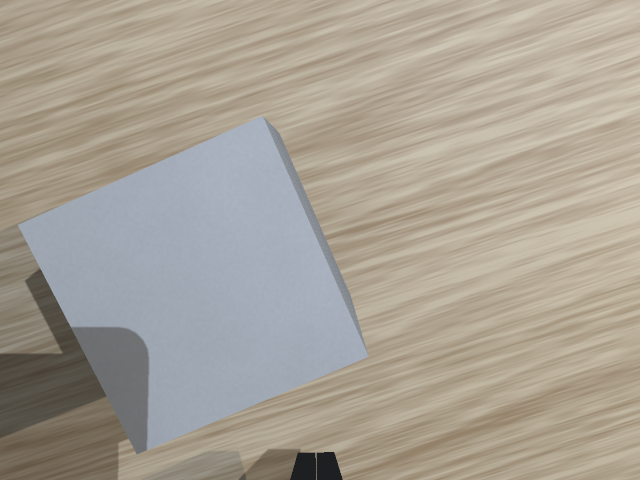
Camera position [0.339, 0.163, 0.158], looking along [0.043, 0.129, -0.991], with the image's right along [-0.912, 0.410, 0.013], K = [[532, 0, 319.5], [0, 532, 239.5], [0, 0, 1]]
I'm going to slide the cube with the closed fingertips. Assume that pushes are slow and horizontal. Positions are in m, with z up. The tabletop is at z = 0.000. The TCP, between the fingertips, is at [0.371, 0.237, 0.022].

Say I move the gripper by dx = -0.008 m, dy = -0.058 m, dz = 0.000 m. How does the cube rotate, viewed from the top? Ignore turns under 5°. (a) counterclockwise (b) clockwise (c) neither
a

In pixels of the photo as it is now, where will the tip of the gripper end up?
[253, 265]

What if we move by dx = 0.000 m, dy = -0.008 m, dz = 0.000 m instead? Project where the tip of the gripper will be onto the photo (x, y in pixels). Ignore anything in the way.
[304, 442]
